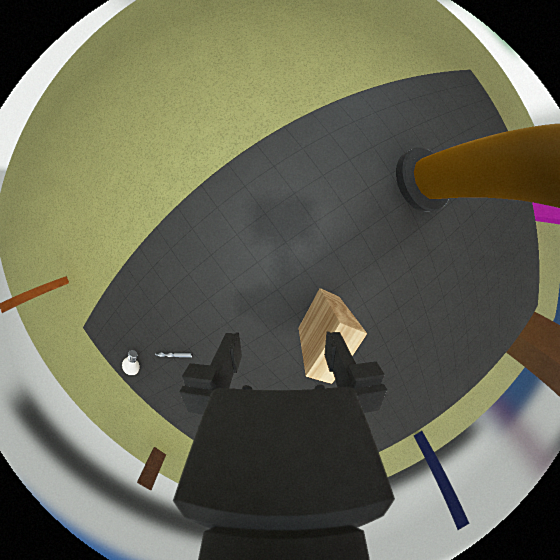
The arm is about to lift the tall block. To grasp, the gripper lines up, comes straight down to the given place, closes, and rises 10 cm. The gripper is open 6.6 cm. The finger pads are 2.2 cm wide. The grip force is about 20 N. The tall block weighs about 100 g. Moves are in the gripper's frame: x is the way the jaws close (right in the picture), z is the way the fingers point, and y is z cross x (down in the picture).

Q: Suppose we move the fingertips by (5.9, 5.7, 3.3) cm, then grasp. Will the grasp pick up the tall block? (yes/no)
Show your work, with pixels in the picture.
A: Open fingertips: (308, 372) and (366, 366)
Their height above the table: 7.5 cm
Way in: a finger hits the tall block at (311, 377).
Answer: no

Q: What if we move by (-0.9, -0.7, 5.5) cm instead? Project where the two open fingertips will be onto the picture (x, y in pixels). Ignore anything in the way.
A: (241, 308) and (306, 308)

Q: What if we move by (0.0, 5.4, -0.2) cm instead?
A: (247, 393) and (319, 393)

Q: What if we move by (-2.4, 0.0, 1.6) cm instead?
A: (217, 333) and (294, 334)

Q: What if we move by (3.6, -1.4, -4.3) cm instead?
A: (288, 365) and (394, 356)

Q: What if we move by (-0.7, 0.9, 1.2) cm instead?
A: (236, 345) and (313, 345)

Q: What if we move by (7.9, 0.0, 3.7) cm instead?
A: (331, 321) and (391, 317)

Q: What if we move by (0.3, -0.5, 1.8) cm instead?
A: (247, 328) and (325, 327)

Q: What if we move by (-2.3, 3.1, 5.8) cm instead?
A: (232, 338) and (291, 339)
